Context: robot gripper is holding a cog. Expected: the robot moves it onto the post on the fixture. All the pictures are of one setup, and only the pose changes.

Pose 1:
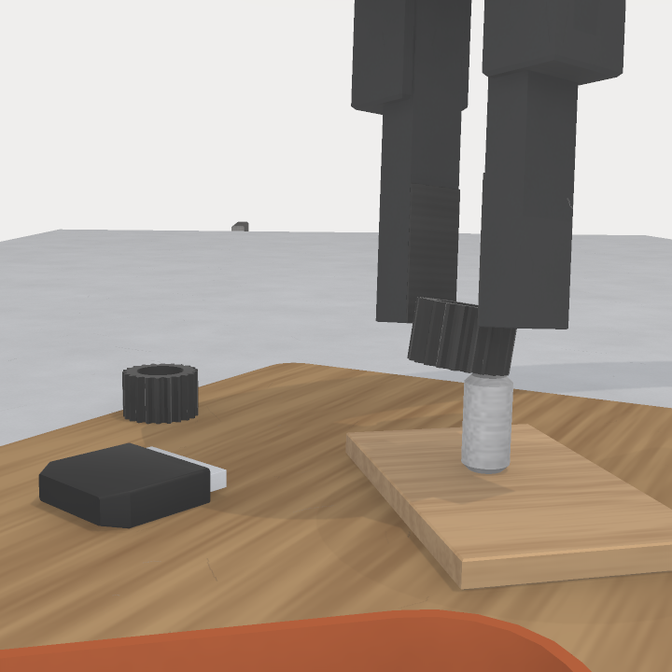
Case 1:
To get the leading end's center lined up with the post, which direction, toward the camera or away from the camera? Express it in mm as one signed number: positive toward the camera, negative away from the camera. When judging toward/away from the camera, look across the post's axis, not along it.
-8.1

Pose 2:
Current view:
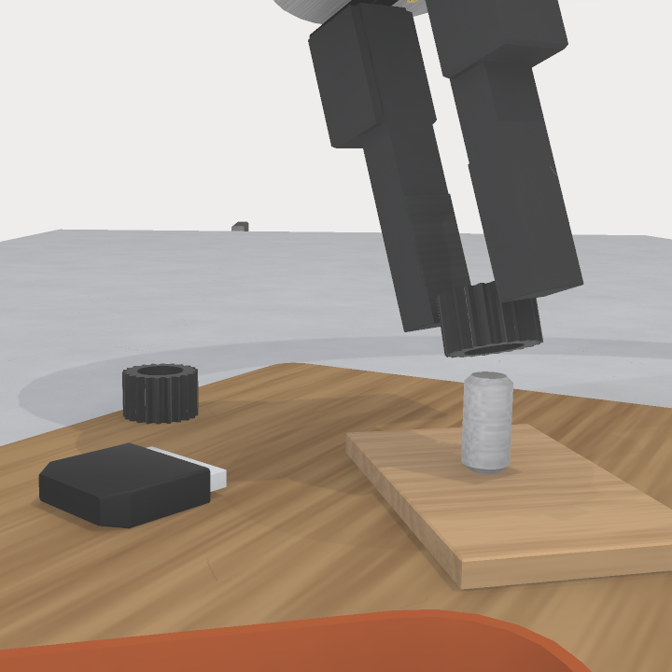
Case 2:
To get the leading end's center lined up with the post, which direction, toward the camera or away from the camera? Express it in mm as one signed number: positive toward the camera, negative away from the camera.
5.1
